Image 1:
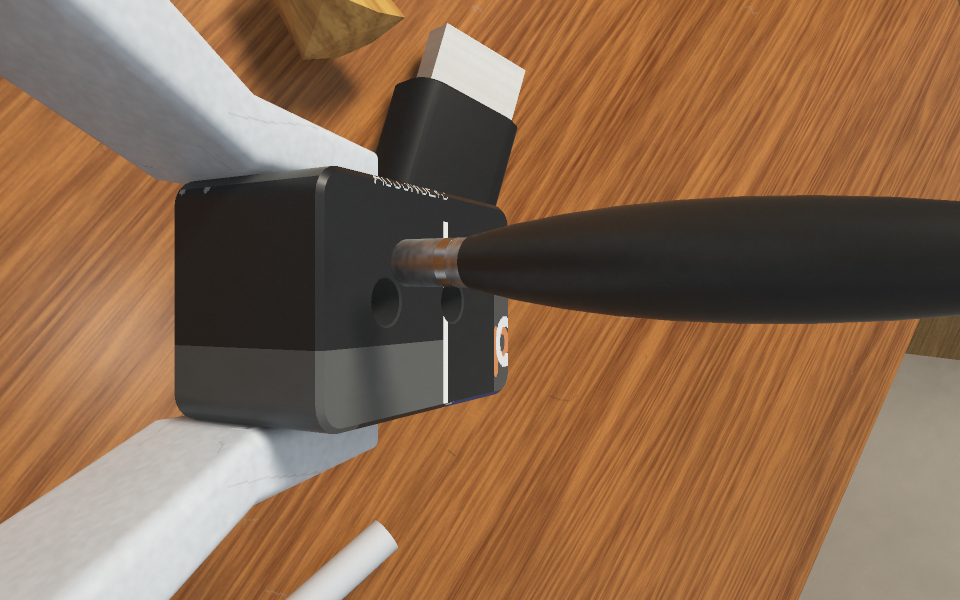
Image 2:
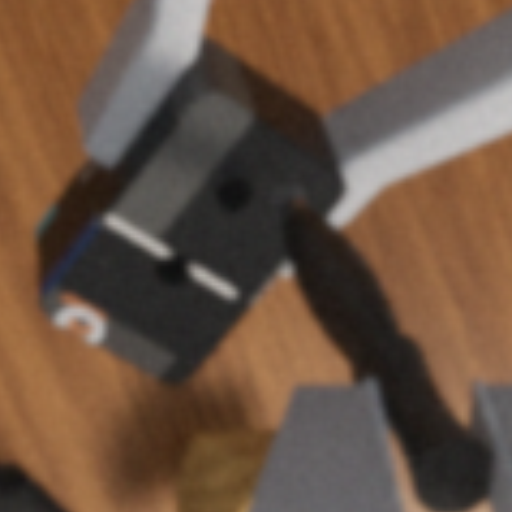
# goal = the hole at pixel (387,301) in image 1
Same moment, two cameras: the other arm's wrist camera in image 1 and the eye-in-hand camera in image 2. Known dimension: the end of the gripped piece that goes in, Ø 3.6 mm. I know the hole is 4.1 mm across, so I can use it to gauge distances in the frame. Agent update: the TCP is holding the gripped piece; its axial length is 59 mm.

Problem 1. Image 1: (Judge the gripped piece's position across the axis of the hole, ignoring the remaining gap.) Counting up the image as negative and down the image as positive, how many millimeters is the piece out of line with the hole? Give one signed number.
-3.1 mm
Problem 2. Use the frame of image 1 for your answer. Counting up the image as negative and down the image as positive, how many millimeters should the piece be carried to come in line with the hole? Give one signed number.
+3.1 mm
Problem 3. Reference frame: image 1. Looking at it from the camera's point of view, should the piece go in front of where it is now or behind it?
behind
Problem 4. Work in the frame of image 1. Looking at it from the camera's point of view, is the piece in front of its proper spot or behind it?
front
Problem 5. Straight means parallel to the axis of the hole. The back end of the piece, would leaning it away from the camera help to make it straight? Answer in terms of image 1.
Yes
